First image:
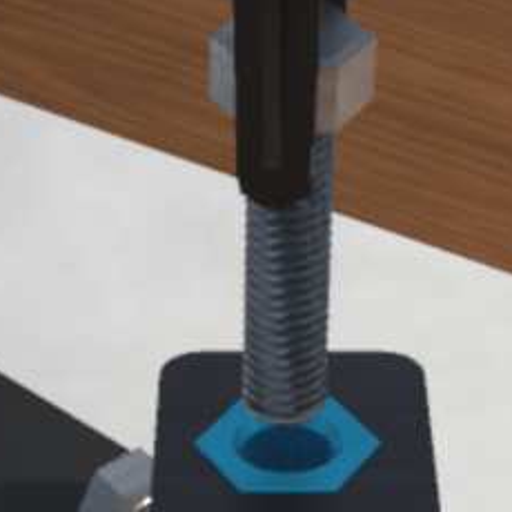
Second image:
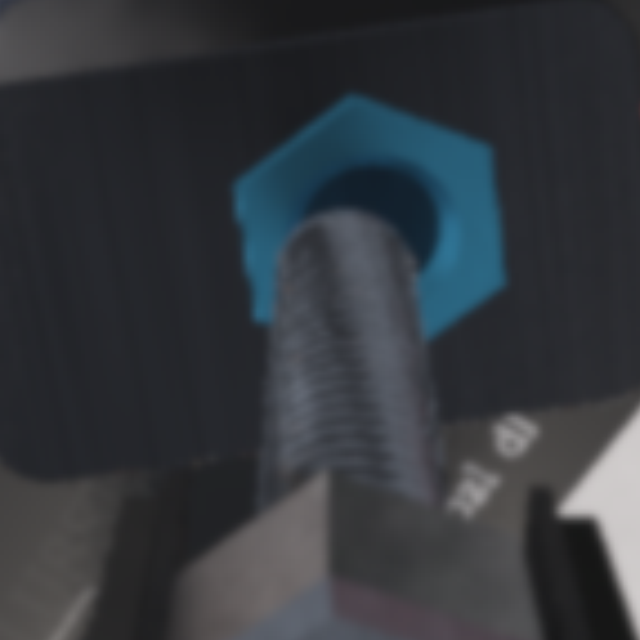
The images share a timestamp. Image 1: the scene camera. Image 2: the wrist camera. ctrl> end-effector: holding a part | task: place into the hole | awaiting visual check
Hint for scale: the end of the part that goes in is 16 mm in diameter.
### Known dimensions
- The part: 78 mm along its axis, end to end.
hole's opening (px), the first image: [287, 441]
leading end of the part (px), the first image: [284, 402]
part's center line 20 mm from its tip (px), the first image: [286, 312]
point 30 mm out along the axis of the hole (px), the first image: [290, 303]
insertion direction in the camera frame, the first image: [-0.03, 0.93, 0.38]
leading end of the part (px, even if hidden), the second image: [344, 272]
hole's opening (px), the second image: [372, 236]
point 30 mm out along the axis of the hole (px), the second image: [396, 348]
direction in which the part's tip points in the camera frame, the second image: [0.02, -0.30, 0.95]
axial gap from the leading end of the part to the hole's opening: 11.2 mm
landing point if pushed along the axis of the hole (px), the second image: [338, 234]
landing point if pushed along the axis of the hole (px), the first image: [283, 453]
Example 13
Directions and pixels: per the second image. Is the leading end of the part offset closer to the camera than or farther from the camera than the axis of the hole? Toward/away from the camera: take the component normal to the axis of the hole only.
closer
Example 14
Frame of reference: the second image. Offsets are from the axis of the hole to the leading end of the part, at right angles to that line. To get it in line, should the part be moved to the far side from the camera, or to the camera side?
To the far side from the camera, 1.0 mm.
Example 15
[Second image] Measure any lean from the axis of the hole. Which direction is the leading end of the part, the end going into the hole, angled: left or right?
right
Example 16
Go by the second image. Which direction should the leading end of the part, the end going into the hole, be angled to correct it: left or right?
left
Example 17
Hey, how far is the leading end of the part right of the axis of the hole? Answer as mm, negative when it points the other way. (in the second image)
-4.0
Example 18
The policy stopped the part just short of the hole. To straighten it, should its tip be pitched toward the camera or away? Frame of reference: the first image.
Its tip should be pitched toward the camera.
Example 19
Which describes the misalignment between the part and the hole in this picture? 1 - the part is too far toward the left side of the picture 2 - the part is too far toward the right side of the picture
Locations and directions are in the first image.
1
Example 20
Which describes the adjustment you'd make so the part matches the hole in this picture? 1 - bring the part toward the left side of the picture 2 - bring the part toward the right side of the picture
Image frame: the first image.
2
